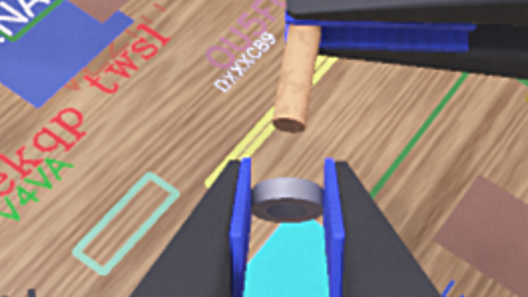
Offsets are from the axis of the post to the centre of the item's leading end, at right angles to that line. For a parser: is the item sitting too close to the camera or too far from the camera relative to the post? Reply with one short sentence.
It is too far from the camera.
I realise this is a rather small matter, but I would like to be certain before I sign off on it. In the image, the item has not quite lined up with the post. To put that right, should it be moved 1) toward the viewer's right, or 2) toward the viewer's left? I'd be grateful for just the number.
2
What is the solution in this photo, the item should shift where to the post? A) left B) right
A
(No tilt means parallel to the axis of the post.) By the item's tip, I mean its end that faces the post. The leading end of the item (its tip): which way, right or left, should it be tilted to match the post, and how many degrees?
Right, 8°
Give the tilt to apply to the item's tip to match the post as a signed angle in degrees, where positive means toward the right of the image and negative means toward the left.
+8°
